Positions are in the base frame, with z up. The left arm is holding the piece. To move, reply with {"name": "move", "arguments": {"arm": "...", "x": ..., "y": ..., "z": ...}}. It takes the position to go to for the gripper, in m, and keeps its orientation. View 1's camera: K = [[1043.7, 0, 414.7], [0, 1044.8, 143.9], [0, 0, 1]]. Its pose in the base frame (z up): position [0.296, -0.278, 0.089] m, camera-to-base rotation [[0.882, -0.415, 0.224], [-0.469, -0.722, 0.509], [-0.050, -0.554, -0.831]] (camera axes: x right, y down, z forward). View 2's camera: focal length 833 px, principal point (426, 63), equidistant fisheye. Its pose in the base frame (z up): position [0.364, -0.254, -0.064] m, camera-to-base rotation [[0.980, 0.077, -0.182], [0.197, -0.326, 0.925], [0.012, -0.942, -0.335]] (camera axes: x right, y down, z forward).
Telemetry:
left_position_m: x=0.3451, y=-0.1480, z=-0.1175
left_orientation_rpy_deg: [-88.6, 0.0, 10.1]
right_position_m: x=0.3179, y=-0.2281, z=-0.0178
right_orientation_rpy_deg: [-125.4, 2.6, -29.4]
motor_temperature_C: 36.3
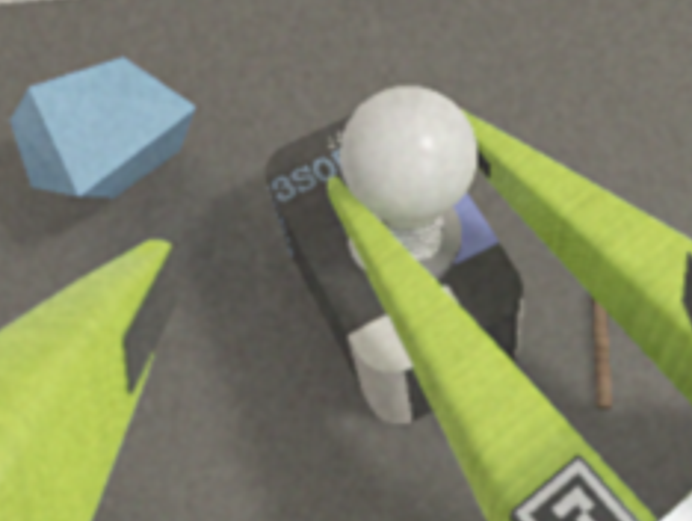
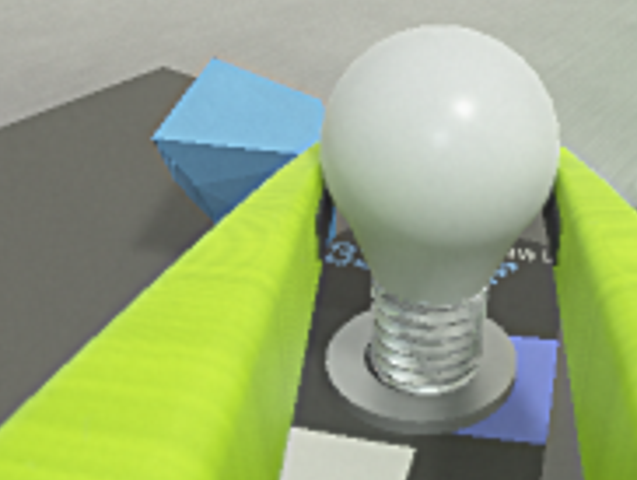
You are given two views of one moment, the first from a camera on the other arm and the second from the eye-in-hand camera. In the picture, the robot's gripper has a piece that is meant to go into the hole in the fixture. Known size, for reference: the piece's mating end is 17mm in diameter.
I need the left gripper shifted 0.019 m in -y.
{"name": "move", "arguments": {"arm": "left", "x": 0.3451, "y": -0.1670, "z": -0.1175}}
